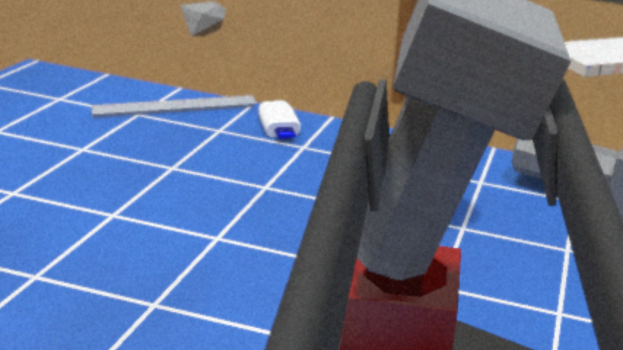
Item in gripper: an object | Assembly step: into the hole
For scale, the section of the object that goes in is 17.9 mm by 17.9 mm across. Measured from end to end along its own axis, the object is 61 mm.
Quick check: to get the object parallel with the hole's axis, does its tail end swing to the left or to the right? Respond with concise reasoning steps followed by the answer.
Tip at (385, 253)
50 mm back along its center line: (477, 53)
If it were straight, that would be at (407, 34)
The difference has a component of 71.7 px to the right
At about 5.17 px/mm, that's 71.7 / 5.17 = 13.9 mm
Its tail end leans asin(13.9 / 50) = 16° that way, so its tip points to the left
Final answer: Left
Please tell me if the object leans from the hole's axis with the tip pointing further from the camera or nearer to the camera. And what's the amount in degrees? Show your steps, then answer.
If it were straight, the object would be seen about 57° from end-on
It's seen about 56° from end-on
Its tail end leans 57 - 56 = 1° nearer to the camera, so its tip points further from the camera
Final answer: Further, 1°
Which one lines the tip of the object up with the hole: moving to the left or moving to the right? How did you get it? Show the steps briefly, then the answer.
Tip at (385, 253), hole at (406, 270)
Gap along the axis ≈ 7.7 mm
Pushed straight in, it lands at (383, 283)
Its miss has a component of 21.9 px to the left
Scale that way ≈ 4.46 px/mm
Offset = 21.9 / 4.46 = 4.9 mm
Final answer: Right
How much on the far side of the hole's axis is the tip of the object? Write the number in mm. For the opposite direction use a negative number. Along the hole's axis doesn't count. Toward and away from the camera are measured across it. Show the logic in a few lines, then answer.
Tip at (385, 253), hole at (406, 270)
Gap along the axis ≈ 7.7 mm
Pushed straight in, it lands at (383, 283)
Its miss has a component of 15.2 px nearer to the camera
Scale that way ≈ 2.59 px/mm
Offset = 15.2 / 2.59 = 5.9 mm
Final answer: -5.9
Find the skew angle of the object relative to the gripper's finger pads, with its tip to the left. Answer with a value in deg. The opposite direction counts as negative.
24
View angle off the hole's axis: 56°
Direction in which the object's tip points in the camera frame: [-0.38, 0.84, 0.37]
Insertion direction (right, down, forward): [-0.11, 0.92, 0.37]
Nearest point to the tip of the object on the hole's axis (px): (409, 241)
